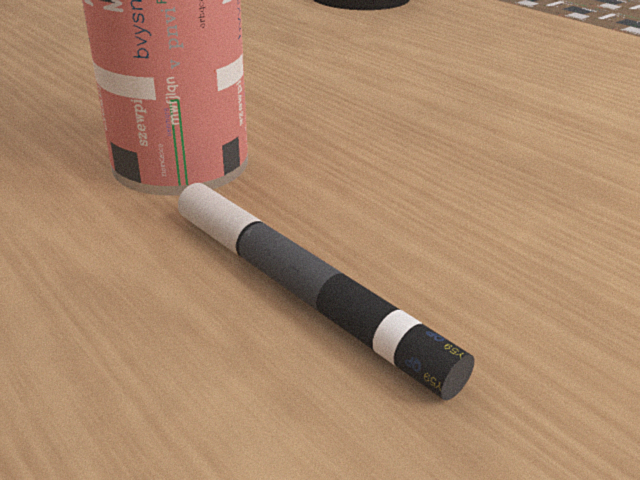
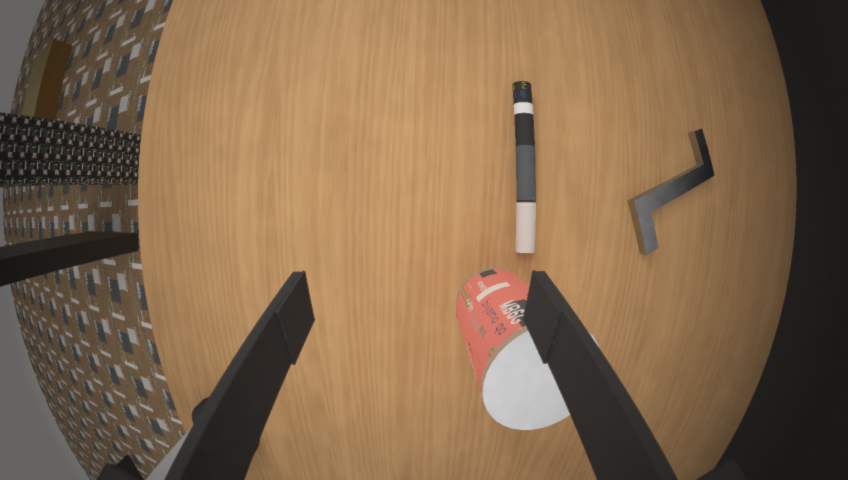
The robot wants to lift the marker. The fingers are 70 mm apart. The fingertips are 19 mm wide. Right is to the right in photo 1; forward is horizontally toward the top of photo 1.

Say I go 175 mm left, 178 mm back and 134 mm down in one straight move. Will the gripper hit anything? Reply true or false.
false
